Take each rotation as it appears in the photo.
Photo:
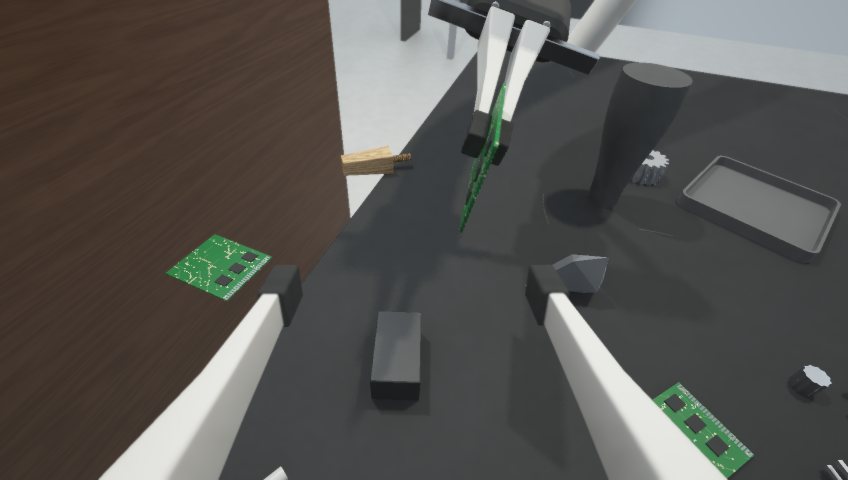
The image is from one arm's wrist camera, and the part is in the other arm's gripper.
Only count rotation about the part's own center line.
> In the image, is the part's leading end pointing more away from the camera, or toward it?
toward
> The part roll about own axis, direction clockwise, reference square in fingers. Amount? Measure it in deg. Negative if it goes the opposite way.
-2
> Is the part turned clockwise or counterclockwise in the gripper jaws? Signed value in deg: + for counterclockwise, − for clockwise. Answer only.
2
